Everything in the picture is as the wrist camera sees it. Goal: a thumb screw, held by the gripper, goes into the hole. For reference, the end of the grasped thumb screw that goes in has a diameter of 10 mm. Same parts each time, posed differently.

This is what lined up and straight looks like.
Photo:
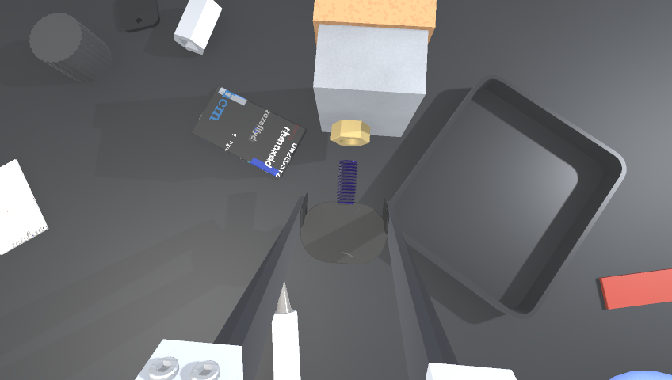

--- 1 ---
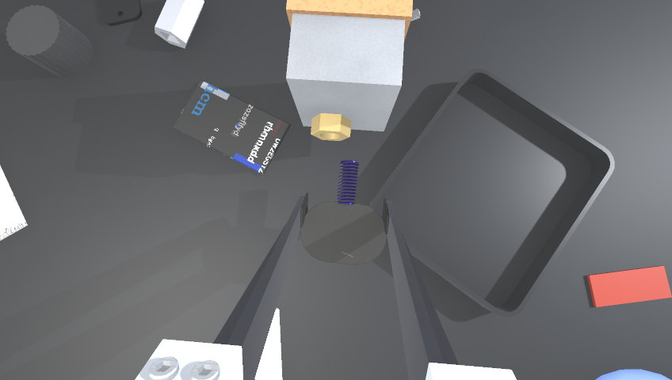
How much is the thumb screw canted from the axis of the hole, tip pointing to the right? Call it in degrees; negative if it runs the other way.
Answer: 0.8

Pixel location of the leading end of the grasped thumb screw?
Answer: [349, 162]

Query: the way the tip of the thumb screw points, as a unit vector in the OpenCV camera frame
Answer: [0.09, -0.99, 0.13]

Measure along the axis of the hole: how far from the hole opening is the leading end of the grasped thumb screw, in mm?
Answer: 12 mm
